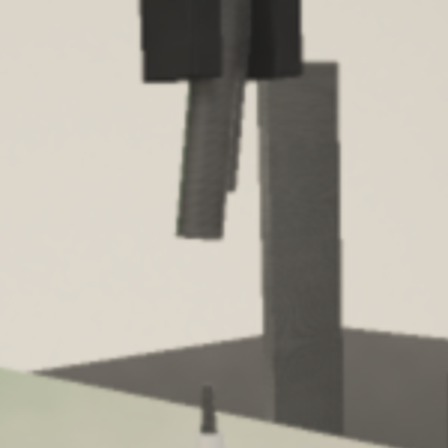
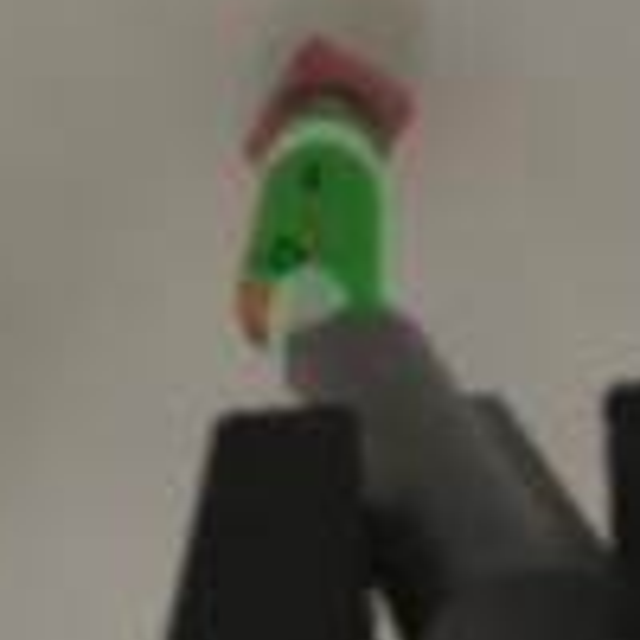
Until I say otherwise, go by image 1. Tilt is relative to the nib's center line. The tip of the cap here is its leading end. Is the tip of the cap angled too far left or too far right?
Too far left

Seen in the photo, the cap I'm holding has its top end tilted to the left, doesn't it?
No

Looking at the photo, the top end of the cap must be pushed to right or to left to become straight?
left

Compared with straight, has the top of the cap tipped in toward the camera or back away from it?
It has tipped 5.3 degrees back away from the camera.

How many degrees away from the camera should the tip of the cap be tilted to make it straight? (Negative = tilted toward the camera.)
5.3°

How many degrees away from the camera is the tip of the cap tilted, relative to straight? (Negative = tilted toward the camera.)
-5.3°

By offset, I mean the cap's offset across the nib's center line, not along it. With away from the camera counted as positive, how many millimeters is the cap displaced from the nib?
11.2 mm

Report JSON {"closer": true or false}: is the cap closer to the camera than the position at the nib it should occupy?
{"closer": false}
